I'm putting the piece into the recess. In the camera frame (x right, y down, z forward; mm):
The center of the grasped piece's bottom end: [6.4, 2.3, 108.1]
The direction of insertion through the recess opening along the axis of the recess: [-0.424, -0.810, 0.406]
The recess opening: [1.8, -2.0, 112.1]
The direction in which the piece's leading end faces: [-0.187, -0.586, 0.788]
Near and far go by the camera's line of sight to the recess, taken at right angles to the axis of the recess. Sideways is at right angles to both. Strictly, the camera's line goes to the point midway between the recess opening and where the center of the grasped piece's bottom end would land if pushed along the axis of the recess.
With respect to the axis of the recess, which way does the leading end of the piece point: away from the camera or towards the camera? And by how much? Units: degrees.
Away, 29°

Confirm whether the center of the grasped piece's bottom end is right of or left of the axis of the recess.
Right

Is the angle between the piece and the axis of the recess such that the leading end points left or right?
Right

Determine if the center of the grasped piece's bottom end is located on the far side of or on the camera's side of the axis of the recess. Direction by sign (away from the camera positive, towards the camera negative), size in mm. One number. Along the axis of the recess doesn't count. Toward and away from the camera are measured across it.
-1.1
